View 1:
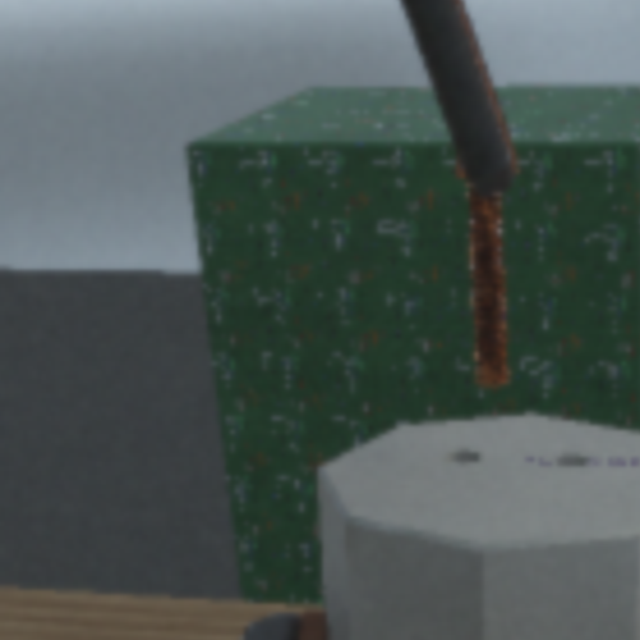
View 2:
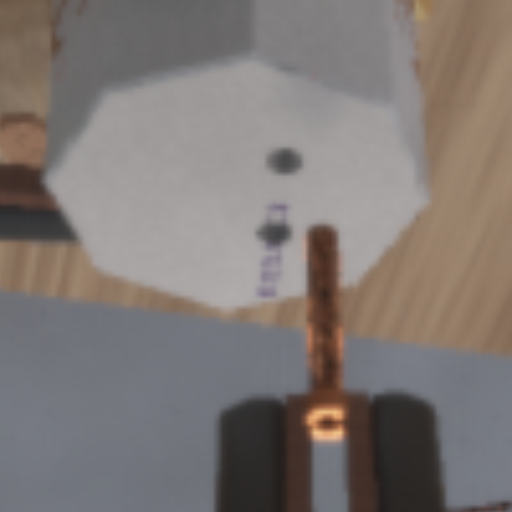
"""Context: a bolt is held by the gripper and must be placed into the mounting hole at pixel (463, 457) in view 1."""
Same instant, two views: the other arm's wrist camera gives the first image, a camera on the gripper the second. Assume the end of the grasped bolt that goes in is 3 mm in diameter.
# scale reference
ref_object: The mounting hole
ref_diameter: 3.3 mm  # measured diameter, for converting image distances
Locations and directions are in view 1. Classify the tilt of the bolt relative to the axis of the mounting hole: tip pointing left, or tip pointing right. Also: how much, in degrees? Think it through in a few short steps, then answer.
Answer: Tip at [492, 381]
10 mm back along its center line: [487, 274]
If it were straight, that would be at [491, 273]
The difference has a component of 3.7 px left
At about 11.25 px/mm, that's 3.7 / 11.25 = 0.3 mm
Its tail end leans asin(0.3 / 10) = 2° that way, so its tip points right
Final answer: Right, 2°
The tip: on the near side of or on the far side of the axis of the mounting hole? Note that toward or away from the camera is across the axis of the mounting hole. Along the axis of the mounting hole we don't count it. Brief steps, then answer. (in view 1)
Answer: View 1: tip at [492, 381], mounting hole at [463, 457]
View 2: tip at [322, 233], mounting hole at [284, 161]
Let g be the gap along the axis, d the offset away from view 1's camera, and s the offset to the right in view 1
s ≈ 2.8 mm
In view 1 it looks 6.8 mm out along the axis: 0.94 g + 0.33 d = 6.8
In view 2 it looks 3.1 mm across the axis (right is positive): 1.0 d + 0.04 s = 3.1
Solving: g = 6.2 mm, d = 3.0 mm
Final answer: Far side
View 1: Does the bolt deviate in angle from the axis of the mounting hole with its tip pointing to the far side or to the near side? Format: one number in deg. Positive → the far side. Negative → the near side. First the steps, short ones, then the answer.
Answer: If it were straight, the bolt would be seen about 73° from end-on
It's seen about 73° from end-on
Its tail end leans 73 - 73 = 0°
Final answer: 0
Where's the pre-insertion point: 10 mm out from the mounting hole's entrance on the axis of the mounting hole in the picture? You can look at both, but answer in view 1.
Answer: [461, 351]
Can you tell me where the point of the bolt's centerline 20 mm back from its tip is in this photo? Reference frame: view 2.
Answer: [327, 415]
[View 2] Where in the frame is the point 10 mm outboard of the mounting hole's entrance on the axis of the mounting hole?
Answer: [286, 248]
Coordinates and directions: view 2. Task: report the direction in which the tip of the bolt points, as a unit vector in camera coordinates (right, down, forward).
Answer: [-0.03, -0.82, 0.58]
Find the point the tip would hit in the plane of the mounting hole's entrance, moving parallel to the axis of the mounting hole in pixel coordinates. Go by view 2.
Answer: [320, 180]
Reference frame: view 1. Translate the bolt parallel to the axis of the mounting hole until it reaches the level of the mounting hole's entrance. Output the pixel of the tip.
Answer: [493, 445]
